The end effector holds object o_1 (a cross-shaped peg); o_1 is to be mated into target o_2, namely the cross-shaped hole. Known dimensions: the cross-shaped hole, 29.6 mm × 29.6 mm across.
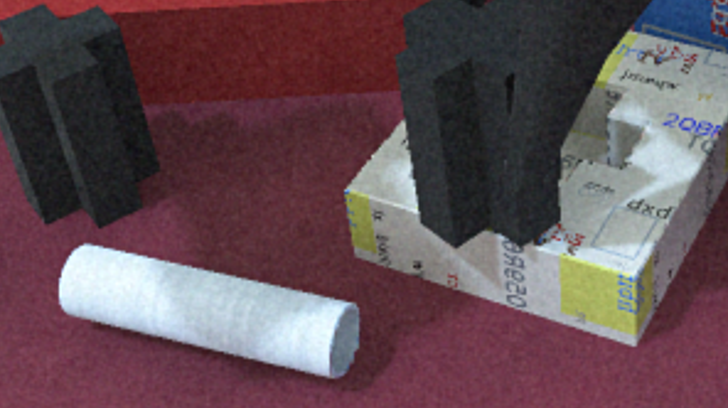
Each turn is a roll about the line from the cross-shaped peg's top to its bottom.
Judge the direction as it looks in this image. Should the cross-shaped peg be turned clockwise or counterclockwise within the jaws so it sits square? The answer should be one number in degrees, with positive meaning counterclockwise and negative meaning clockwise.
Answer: -20.0

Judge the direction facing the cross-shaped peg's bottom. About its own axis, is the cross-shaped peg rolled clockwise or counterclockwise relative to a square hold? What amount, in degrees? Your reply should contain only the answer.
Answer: 20.0 deg clockwise

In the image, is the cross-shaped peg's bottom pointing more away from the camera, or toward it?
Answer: Away

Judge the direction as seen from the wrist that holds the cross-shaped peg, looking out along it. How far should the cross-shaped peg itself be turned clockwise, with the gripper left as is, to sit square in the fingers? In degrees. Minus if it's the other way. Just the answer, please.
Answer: 20.0
